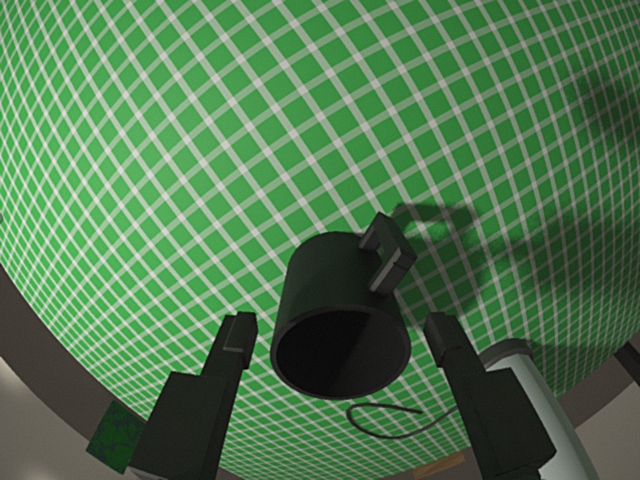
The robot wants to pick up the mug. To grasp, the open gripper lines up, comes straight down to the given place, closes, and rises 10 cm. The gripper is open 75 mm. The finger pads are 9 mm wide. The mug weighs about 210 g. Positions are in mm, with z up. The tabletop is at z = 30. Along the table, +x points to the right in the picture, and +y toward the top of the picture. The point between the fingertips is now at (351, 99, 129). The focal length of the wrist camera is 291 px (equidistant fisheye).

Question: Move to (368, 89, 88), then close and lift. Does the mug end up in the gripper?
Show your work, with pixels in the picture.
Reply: Open fingertips: (301, 289) and (426, 289)
Their height above the table: 58 mm
Way in: a finger hits the mug at (296, 324).
Answer: No
